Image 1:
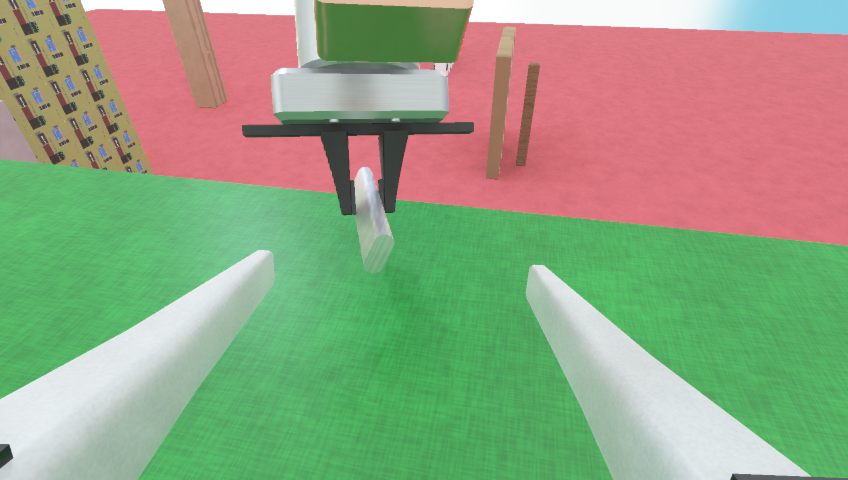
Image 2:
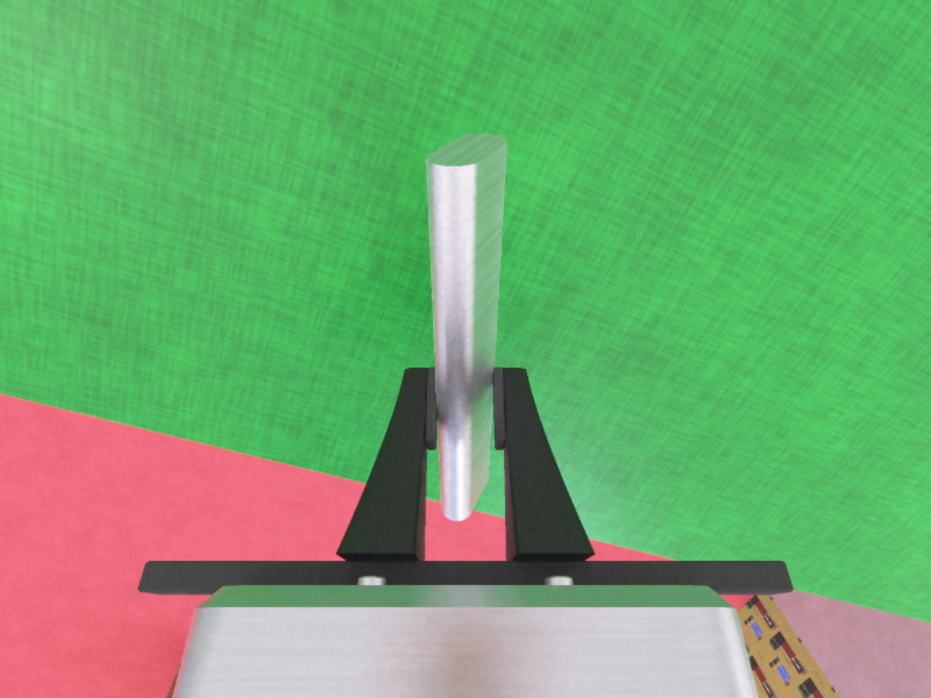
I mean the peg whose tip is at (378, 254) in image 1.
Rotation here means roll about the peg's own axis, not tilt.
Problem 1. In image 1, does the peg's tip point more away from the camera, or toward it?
Toward
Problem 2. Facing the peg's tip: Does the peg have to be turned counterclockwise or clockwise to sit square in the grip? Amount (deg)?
25° counterclockwise
